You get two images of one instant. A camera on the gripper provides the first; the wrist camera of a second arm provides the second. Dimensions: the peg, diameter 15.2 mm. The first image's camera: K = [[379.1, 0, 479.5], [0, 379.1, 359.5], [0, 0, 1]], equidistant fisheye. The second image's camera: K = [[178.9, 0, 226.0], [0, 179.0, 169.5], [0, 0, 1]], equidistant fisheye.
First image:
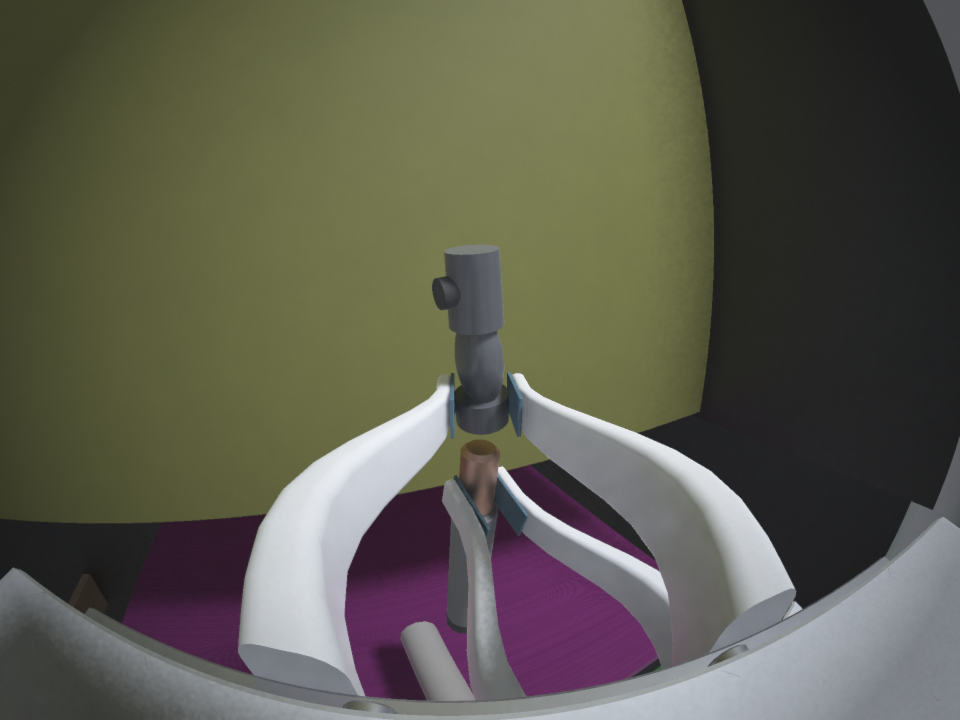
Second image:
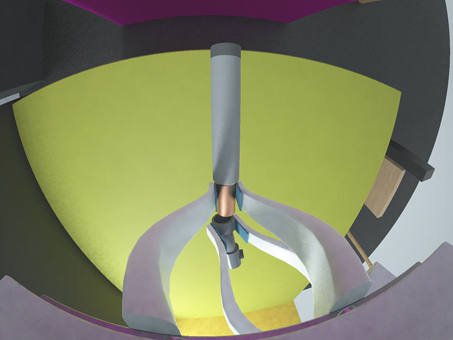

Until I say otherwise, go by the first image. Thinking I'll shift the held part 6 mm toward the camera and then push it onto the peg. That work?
No. Tilt the held part's rear end 7 degrees right and 7 degrees away from the camera, pivoting on its leading end. Then make that move, and guide it straight on.

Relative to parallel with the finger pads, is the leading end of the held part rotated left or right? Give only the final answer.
right
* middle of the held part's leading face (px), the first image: (482, 419)
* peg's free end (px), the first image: (480, 447)
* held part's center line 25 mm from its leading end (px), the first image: (478, 360)
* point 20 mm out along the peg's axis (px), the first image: (485, 400)
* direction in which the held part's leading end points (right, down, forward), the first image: [0.06, 0.89, 0.45]
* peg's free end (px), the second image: (226, 213)
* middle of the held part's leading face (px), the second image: (222, 218)
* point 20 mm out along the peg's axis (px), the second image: (226, 230)
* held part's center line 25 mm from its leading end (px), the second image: (227, 238)
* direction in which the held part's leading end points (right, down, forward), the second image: [-0.17, -0.92, -0.35]
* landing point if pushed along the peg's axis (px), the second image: (222, 209)
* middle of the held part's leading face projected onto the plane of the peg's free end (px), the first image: (480, 438)

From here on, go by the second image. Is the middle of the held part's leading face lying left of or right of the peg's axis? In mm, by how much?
3 mm left

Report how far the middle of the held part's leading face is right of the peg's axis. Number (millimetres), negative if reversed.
-3
